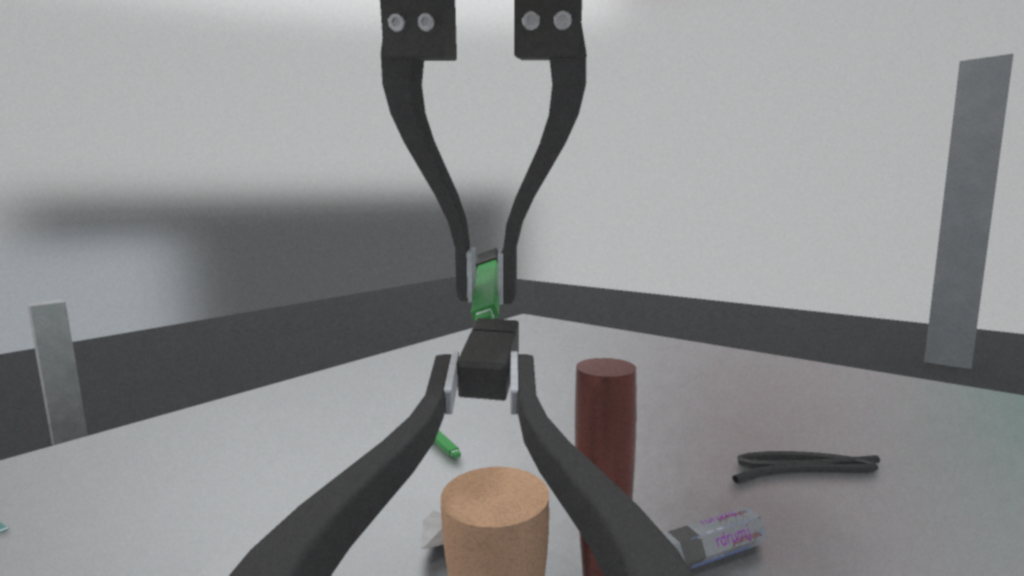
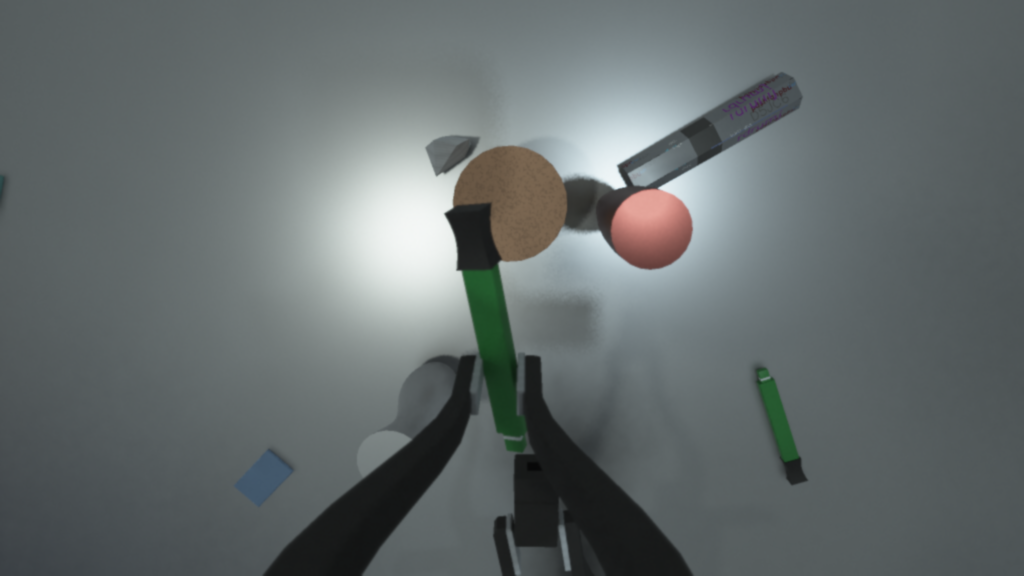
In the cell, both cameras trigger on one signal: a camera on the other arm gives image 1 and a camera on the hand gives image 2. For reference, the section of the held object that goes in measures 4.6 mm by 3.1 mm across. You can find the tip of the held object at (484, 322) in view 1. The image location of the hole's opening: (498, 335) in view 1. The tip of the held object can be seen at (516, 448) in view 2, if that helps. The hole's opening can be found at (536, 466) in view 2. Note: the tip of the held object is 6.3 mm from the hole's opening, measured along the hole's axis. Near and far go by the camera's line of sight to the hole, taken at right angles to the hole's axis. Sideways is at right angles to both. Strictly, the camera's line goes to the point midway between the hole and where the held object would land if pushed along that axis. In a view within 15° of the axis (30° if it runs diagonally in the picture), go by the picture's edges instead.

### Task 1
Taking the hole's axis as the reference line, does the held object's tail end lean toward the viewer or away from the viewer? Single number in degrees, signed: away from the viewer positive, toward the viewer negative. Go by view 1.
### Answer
+5

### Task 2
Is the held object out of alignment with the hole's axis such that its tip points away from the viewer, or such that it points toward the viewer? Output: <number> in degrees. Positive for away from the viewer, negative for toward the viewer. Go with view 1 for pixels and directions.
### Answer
-5

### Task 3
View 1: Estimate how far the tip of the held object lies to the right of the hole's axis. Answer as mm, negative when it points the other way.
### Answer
-5

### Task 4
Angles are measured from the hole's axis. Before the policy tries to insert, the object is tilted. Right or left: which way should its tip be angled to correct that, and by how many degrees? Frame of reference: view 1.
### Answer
Left, 8 degrees

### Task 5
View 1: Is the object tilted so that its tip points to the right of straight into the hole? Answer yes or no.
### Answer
yes

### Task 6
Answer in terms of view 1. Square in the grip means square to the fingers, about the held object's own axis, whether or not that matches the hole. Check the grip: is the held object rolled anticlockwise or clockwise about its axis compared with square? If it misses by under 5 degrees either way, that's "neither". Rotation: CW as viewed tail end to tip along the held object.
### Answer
clockwise

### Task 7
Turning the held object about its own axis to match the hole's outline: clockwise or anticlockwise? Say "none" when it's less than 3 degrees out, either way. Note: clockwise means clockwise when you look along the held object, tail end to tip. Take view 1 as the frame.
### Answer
anticlockwise
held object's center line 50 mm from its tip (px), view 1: (488, 267)
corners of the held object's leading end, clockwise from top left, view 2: (510, 443), (527, 445), (523, 453), (506, 451)
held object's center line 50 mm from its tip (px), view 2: (478, 261)
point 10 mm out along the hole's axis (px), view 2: (536, 435)
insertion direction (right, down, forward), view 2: [0.01, 0.91, 0.41]
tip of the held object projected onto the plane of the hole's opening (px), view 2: (517, 467)
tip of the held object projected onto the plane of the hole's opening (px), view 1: (480, 332)
